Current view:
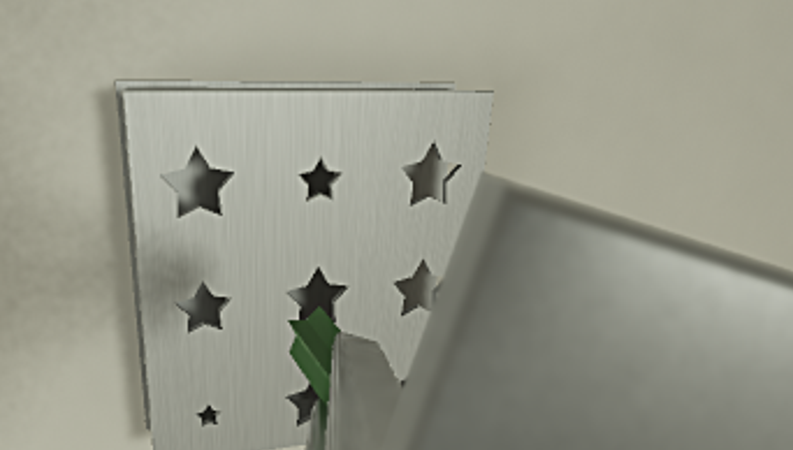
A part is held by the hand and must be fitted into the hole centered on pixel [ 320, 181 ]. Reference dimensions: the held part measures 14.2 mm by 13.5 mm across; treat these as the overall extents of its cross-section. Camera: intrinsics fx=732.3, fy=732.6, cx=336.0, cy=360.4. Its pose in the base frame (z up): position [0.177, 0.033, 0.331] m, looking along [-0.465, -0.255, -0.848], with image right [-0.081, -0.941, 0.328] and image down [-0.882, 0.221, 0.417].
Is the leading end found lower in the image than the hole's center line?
Yes

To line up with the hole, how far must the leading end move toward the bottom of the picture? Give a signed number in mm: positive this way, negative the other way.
-19.0

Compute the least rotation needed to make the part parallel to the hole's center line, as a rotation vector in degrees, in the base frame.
[0, 0, 0]

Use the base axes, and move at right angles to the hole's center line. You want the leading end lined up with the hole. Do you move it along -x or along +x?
+x

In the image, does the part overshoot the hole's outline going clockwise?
Yes.

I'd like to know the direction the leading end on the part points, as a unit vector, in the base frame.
[0.00, 0.00, -1.00]
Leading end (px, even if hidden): (310, 332)
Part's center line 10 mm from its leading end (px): (322, 348)
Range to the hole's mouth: 26.5 cm
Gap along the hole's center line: 82.7 mm
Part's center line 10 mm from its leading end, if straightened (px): (322, 348)
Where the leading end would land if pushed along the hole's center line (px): (240, 241)
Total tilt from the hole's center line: 0 degrees
